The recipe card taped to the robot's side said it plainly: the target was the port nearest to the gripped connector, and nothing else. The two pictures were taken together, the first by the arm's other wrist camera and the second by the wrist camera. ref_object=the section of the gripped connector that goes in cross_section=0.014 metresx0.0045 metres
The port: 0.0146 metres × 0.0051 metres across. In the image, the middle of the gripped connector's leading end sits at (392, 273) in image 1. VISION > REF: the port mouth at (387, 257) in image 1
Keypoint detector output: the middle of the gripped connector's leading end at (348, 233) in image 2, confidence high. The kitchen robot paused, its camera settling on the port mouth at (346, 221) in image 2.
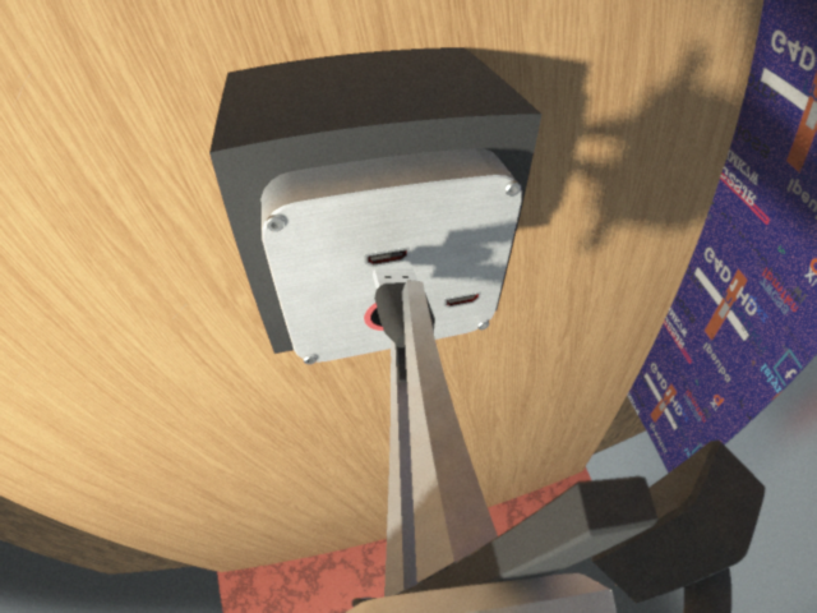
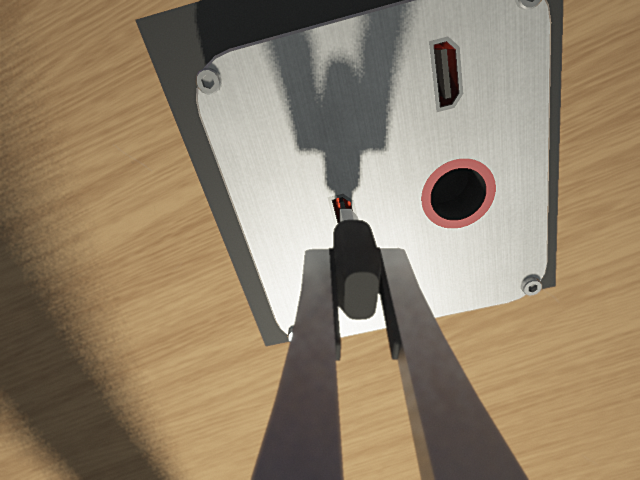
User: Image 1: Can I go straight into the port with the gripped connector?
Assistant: Not yet. Roll the gripped connector 13.7 degrees counterclockwise, as seen from its back end. Then push it straight in.

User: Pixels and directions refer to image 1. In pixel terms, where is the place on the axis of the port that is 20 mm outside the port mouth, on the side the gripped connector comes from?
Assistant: (401, 298)

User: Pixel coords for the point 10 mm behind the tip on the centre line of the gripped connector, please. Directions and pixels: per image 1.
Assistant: (399, 294)

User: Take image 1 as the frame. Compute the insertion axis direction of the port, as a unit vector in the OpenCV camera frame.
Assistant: [-0.25, -0.74, 0.62]

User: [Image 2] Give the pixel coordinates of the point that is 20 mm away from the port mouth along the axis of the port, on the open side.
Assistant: (352, 255)

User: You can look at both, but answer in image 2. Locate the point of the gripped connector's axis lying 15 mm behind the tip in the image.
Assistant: (354, 261)

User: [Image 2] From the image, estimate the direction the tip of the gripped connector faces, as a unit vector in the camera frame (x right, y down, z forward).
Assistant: [-0.02, -0.45, 0.89]

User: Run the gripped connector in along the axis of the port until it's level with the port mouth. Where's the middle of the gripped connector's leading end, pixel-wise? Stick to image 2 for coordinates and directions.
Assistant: (346, 221)

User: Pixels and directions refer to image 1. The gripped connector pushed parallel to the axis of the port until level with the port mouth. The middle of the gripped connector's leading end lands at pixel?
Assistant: (387, 257)
